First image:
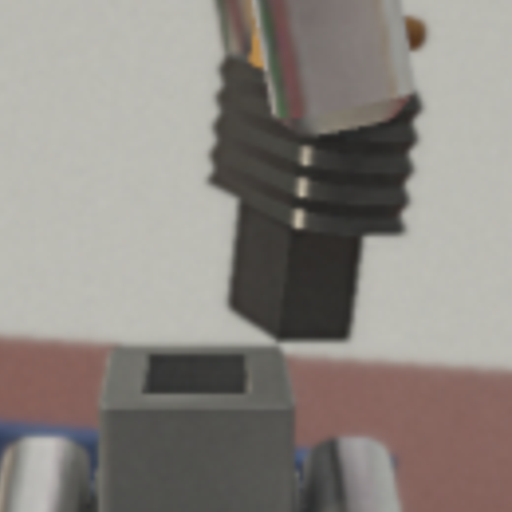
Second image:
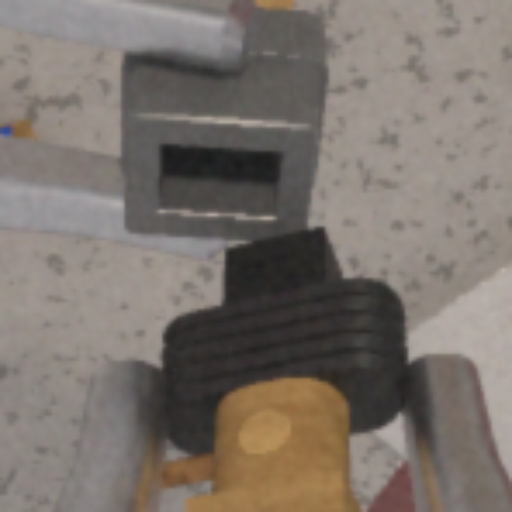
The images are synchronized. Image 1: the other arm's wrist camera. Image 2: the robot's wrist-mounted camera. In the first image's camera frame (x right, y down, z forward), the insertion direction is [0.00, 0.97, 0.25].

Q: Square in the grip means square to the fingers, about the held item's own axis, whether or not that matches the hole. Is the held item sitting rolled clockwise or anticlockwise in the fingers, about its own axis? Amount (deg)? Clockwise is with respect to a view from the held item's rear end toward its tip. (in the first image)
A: anticlockwise, 17°
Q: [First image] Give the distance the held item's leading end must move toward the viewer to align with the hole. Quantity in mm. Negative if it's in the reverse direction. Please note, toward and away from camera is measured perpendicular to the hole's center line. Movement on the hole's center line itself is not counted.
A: 8.4
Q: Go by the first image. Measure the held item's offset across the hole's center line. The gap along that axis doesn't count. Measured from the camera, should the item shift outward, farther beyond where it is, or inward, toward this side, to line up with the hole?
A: Inward
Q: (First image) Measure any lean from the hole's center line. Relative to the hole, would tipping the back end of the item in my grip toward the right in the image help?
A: No
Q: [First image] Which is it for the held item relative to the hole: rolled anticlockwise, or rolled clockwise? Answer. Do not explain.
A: anticlockwise
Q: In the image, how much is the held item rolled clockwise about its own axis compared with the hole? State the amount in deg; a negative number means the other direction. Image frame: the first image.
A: -22
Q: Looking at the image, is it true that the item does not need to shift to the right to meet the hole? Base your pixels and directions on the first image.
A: Yes
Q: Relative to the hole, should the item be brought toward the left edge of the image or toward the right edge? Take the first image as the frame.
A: It should be brought toward the left edge.
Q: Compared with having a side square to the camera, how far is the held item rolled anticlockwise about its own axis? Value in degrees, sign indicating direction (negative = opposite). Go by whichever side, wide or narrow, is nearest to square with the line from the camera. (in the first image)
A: 27
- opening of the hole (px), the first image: [196, 371]
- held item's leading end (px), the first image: [286, 326]
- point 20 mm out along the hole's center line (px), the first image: [196, 151]
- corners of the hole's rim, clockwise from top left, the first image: [148, 352], [245, 352], [249, 392], [144, 392]
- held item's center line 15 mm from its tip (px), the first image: [305, 169]
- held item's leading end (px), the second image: [284, 257]
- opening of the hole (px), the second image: [219, 182]
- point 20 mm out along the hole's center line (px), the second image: [214, 293]
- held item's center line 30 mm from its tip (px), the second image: [281, 459]
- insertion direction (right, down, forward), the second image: [-0.03, -0.63, 0.78]
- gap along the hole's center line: 2.3 mm
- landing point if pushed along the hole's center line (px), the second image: [284, 246]
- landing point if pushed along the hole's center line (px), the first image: [286, 349]
